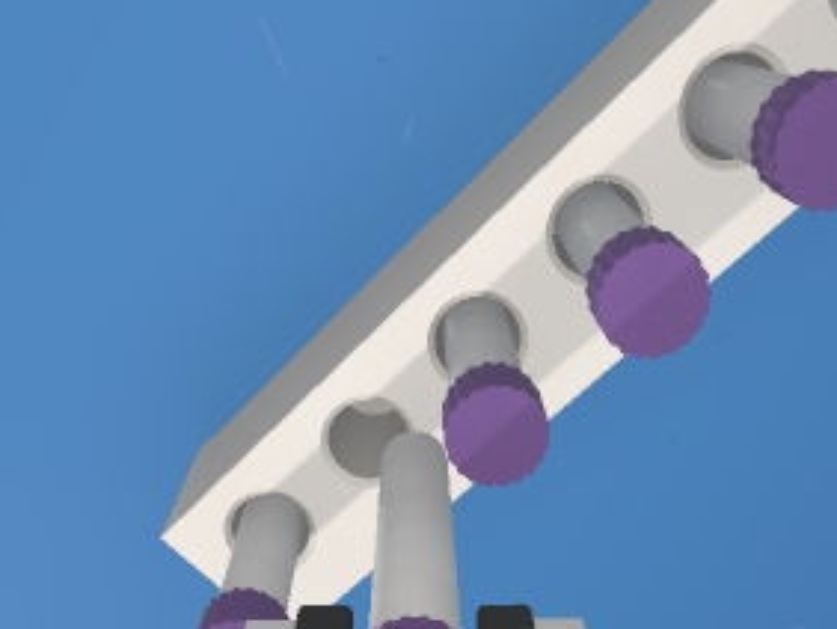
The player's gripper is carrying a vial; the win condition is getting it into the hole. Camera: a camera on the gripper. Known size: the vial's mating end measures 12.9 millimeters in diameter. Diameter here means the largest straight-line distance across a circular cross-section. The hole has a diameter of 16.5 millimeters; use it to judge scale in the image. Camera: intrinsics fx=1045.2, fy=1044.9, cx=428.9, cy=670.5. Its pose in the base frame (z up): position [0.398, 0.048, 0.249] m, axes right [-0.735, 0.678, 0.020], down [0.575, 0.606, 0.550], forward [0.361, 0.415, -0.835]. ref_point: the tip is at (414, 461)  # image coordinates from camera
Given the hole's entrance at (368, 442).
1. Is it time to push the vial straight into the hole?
No. Move the vial 9.1 mm to the left. Then guide it straight in.

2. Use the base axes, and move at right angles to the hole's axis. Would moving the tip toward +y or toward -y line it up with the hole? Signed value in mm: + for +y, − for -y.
-7.0

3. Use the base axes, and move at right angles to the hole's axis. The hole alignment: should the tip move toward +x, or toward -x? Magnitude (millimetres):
5.9 mm +x

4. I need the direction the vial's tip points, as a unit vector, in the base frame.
[0.02, 0.03, -1.00]

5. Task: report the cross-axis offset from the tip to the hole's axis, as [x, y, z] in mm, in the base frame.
[5.9, -7.0, 0.0]

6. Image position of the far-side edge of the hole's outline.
(368, 481)

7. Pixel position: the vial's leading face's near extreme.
(415, 432)

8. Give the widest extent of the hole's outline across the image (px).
83

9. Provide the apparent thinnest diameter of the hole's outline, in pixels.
78

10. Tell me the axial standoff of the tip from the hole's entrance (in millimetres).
7.2

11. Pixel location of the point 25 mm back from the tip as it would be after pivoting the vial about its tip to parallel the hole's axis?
(415, 515)

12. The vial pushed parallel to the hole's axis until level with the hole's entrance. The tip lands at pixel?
(414, 447)
